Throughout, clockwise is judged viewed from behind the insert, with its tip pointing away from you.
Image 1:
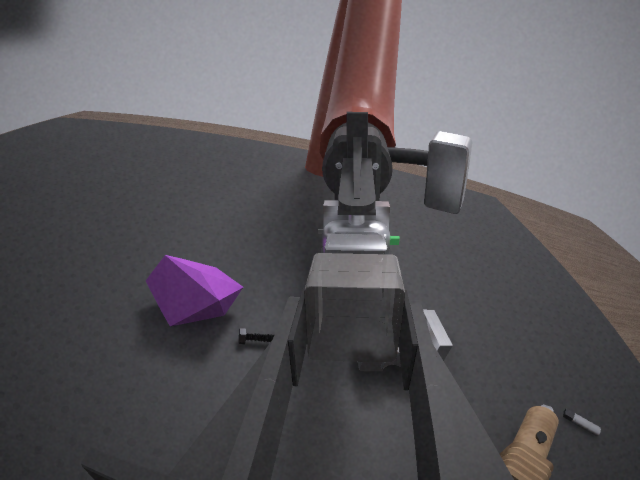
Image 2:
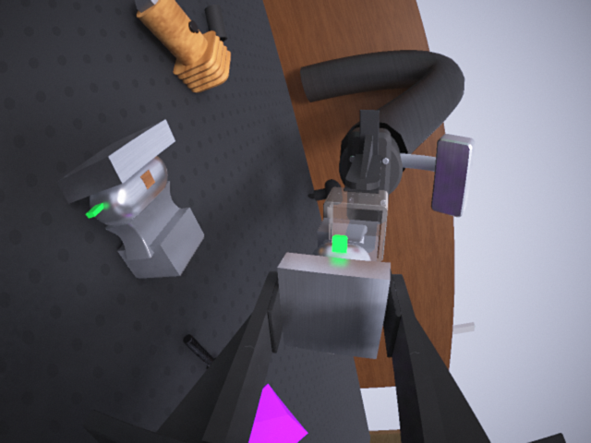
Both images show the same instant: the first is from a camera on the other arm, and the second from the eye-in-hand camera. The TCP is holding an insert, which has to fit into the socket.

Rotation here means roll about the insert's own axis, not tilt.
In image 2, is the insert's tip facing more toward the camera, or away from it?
away
